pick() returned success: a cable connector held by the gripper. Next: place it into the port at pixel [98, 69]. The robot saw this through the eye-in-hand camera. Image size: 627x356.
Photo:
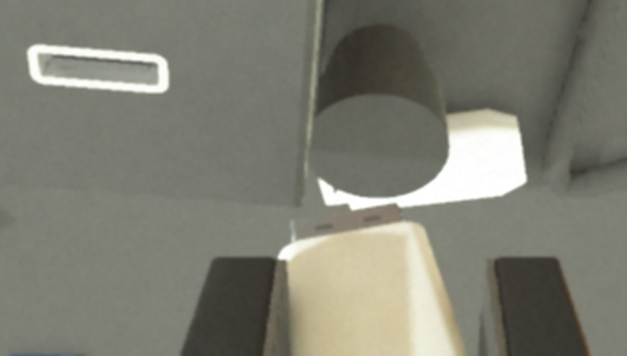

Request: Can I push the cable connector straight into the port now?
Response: Not yet. Swing the cable connector's tail end 12° left and 8° away from the camera, pivoting on its tip. Roll it 6° clockwise, as seen from its tail end. Move the cable connector 40.1 mm left and 18.9 mm toward the camera. Then slide it straight in.
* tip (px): (345, 219)
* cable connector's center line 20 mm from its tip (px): (371, 329)
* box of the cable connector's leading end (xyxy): [290, 199, 398, 240]
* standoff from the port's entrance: 2.2 mm
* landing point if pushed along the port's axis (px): (346, 208)
